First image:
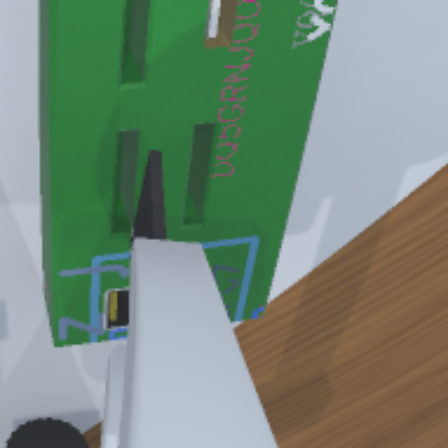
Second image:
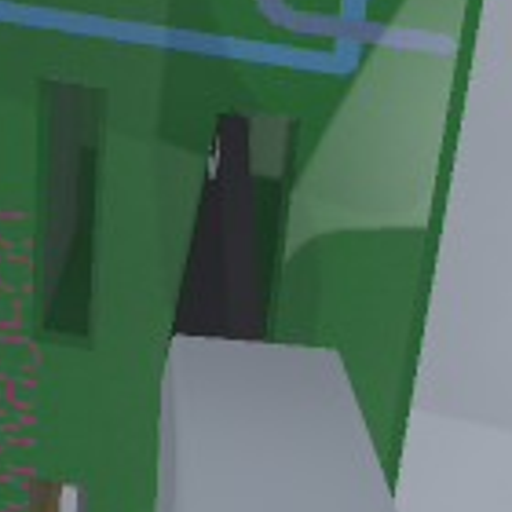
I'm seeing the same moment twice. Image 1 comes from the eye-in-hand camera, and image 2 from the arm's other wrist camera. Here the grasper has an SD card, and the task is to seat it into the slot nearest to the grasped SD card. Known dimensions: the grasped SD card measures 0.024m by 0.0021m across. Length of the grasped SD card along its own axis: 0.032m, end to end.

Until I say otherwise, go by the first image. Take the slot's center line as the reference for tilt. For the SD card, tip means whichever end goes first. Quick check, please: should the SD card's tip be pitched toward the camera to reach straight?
Yes
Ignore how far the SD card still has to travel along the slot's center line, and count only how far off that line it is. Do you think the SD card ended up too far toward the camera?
No
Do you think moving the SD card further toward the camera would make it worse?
No
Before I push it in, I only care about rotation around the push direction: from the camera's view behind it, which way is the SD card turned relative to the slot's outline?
Clockwise
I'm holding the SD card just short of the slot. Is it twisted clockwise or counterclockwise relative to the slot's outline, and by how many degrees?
Clockwise, 5.5 degrees.
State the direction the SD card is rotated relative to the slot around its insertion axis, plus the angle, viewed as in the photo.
clockwise, 5.5°
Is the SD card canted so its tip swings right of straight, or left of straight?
Right
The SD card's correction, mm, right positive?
-2.6 mm
